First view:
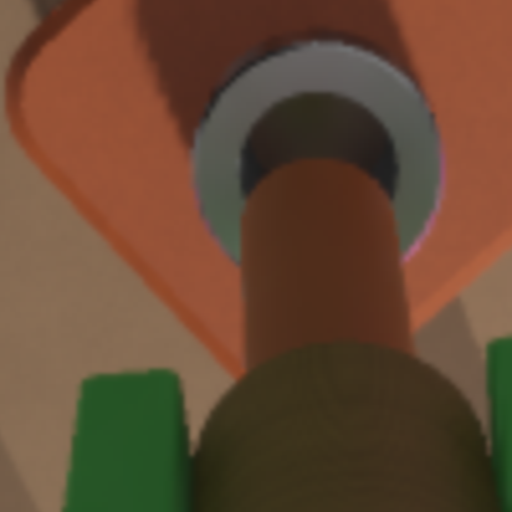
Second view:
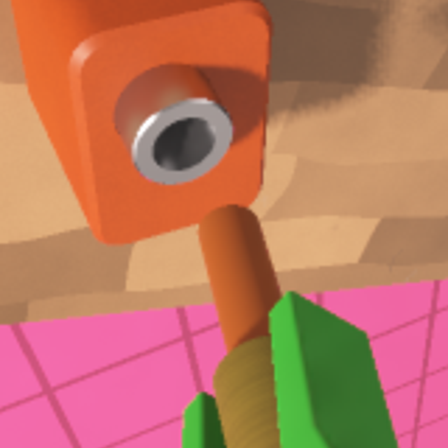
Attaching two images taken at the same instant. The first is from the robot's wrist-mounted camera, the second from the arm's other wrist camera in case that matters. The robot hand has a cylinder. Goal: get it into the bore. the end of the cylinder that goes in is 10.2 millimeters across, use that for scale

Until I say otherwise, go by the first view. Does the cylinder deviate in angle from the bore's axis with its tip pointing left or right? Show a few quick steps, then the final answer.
Tip at [317, 227]
30 mm back along its center line: [339, 453]
If it were straight, that would be at [318, 322]
The difference has a component of 19.9 px right
At about 18.27 px/mm, that's 19.9 / 18.27 = 1.1 mm
Its back end leans asin(1.1 / 30) = 2° that way, so its tip points left
So: Left
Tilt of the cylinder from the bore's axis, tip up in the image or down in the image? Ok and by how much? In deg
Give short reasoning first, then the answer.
Tip at [317, 227]
30 mm back along its center line: [339, 453]
If it were straight, that would be at [318, 322]
The difference has a component of 134.9 px down in the image
At about 17.81 px/mm, that's 134.9 / 17.81 = 7.6 mm
Its back end leans asin(7.6 / 30) = 15° that way, so its tip points up in the image
So: Up, 15°
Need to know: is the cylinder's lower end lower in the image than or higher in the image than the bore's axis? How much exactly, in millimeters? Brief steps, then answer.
Tip at [317, 227], bore at [318, 171]
Gap along the axis ≈ 20.5 mm
Pushed straight in, it lands at [317, 179]
Its miss has a component of 8.1 px down in the image
Scale that way ≈ 13.78 px/mm
Offset = 8.1 / 13.78 = 0.6 mm
So: Lower, 0.6 mm
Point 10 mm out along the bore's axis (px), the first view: [318, 193]
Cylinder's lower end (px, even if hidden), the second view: [228, 228]
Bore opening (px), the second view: [184, 145]
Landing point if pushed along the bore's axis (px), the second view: [182, 143]
